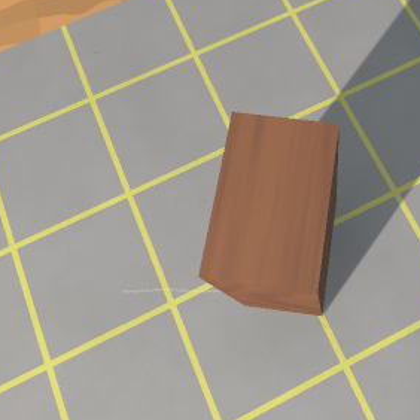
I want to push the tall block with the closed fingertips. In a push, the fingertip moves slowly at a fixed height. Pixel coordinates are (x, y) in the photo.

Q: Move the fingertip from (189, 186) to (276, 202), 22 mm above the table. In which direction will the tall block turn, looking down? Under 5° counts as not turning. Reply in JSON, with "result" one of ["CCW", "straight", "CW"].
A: {"result": "CW"}
